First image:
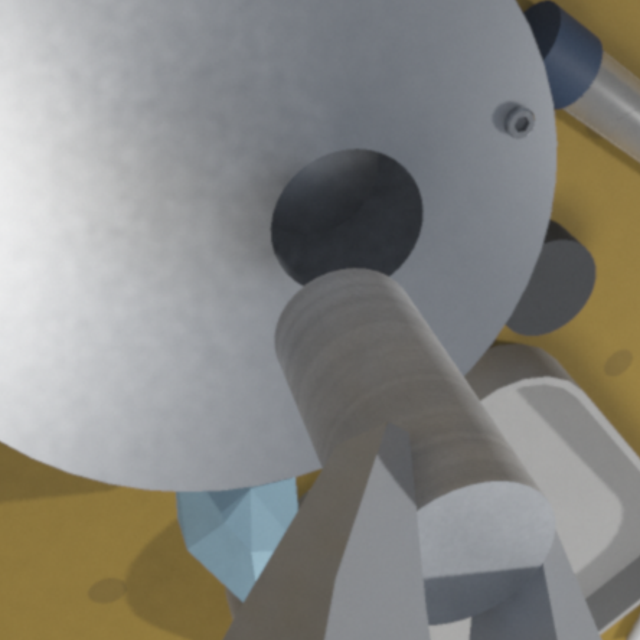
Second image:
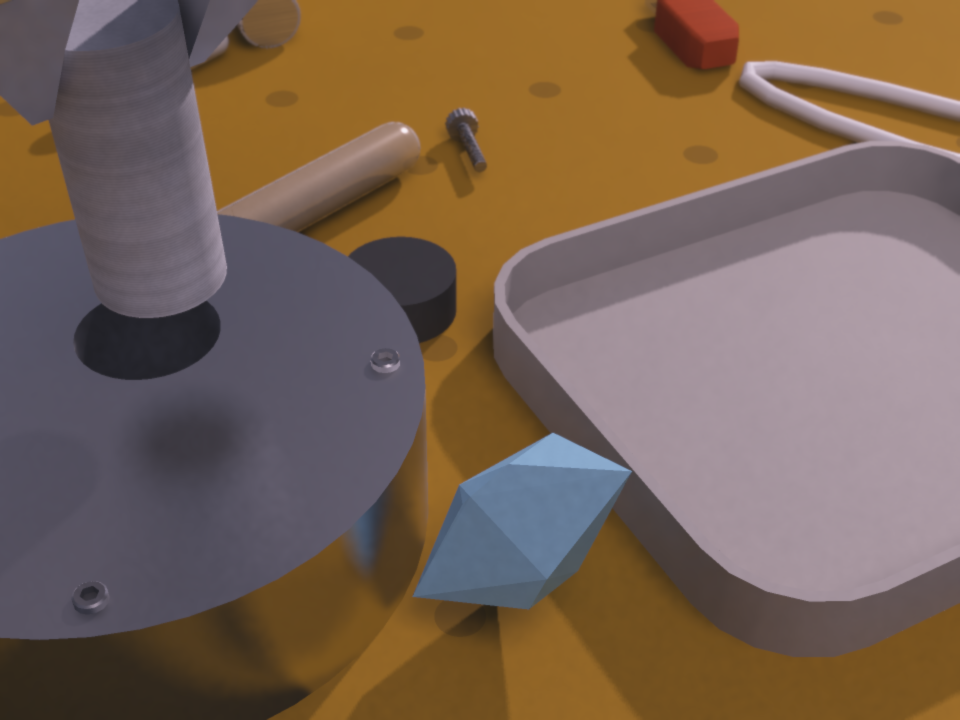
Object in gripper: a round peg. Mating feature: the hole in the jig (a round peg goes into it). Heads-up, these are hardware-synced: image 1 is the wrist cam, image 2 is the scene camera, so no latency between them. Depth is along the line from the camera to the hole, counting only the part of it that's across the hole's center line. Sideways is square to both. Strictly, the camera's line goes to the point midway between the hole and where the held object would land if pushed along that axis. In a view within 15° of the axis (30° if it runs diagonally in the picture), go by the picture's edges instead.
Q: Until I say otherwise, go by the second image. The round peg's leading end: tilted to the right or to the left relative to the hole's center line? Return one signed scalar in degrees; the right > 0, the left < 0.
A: +2
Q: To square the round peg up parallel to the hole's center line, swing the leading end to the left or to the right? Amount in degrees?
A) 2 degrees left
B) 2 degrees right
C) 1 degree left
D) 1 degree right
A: A
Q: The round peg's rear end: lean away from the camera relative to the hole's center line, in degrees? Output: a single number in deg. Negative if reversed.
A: -1
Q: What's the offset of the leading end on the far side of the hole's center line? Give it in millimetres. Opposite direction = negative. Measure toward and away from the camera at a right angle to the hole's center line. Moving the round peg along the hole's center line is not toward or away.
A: -11.0
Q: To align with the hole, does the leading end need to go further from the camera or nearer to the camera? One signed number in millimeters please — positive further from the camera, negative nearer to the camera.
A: +11.0
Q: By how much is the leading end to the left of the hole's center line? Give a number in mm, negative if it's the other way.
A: -4.6
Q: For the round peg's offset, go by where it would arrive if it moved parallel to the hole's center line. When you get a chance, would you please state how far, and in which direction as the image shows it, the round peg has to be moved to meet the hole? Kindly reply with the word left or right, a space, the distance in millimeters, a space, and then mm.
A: left 4.6 mm
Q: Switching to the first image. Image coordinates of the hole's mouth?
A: (349, 225)
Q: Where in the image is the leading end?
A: (346, 333)
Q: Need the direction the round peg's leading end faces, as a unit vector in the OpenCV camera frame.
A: [-0.37, -0.57, 0.73]
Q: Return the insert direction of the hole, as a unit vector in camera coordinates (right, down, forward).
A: [-0.39, -0.59, 0.71]
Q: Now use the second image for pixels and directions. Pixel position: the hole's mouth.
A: (147, 332)
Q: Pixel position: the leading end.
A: (160, 275)
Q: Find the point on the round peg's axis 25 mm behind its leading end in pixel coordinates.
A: (136, 167)
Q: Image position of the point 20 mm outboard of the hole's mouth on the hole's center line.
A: (132, 254)
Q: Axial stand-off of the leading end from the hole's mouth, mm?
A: 21.8 mm
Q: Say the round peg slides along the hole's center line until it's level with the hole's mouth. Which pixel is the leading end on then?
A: (176, 360)
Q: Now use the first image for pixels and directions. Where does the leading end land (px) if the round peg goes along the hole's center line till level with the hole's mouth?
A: (312, 273)
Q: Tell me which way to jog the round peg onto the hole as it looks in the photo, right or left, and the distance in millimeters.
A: Right, 10.9 millimeters
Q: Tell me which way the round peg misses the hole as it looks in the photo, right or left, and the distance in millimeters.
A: Left, 10.9 millimeters
